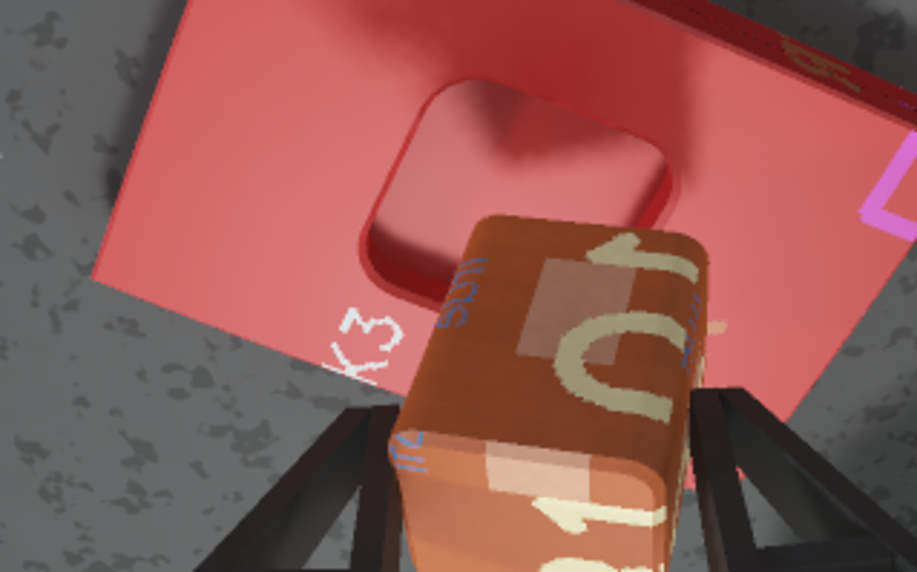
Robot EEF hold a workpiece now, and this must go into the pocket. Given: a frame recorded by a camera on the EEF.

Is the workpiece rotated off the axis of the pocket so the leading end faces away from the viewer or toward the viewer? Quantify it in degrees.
Toward, 8°

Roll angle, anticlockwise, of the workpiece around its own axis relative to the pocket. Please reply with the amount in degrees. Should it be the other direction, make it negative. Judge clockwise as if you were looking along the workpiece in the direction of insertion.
28

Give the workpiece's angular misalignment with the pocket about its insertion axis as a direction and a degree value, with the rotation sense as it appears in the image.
anticlockwise 28 deg

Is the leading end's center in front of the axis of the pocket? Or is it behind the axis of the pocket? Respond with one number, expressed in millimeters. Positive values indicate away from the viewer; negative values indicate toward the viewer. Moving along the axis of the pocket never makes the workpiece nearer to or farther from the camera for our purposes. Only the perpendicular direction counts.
0

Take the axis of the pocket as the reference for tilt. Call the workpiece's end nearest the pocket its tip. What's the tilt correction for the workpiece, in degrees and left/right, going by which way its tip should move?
15° left

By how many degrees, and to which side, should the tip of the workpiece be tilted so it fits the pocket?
15° to the left

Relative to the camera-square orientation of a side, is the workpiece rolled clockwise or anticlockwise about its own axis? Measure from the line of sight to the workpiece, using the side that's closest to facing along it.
Anticlockwise

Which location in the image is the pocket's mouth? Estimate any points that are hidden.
(517,221)

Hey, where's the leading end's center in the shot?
(593,304)

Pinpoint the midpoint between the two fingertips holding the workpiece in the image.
(545,423)

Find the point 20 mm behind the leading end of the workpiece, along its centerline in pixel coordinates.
(531,523)

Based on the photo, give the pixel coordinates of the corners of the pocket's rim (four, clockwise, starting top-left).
(449,65), (694,164), (577,356), (348,273)

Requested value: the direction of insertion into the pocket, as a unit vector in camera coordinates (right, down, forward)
[-0.01, -0.42, 0.91]

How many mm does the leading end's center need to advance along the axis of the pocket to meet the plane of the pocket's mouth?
12 mm

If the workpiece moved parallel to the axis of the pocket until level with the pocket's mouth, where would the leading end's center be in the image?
(583,215)

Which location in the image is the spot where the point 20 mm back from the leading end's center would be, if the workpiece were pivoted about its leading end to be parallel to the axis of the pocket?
(613,497)

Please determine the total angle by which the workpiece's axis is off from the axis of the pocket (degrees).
17°
